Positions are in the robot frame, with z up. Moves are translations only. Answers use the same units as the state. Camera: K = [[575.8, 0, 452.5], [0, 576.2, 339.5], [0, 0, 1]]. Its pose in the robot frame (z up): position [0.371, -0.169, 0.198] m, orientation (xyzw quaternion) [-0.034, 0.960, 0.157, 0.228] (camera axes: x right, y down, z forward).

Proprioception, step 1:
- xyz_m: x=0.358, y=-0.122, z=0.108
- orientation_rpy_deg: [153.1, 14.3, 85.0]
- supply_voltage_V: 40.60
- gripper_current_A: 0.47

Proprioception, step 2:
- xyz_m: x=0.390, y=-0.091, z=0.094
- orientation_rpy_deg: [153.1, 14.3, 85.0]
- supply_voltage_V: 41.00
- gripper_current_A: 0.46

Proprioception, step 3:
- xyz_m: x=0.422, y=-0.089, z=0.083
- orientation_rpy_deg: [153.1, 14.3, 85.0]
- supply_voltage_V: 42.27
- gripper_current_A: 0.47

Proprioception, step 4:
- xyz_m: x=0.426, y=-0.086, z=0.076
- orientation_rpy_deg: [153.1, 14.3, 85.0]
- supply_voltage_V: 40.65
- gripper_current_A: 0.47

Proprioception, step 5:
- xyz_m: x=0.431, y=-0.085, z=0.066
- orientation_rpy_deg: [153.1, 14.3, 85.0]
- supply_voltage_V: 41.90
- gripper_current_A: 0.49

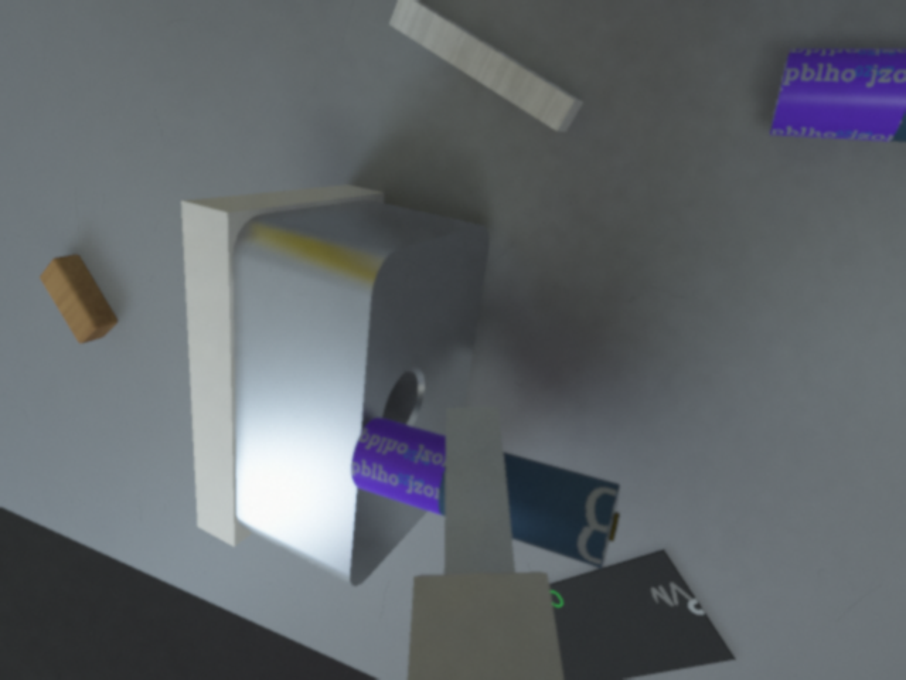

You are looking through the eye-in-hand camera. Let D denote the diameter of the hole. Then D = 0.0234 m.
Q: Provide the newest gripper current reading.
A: 0.49 A

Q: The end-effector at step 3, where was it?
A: x=0.422, y=-0.089, z=0.083

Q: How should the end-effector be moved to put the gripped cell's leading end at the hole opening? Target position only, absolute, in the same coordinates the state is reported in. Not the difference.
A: x=0.432, y=-0.090, z=0.044

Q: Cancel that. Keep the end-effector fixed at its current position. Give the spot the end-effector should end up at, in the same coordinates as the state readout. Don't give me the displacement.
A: x=0.431, y=-0.085, z=0.066
